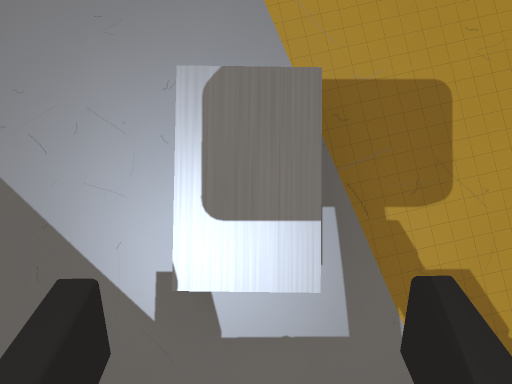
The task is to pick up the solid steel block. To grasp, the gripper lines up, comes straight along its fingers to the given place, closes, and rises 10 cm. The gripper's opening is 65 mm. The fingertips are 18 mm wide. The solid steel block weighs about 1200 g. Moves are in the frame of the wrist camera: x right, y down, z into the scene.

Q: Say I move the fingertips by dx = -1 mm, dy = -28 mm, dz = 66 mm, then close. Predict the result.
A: It's held firmly, and lifts cleanly.
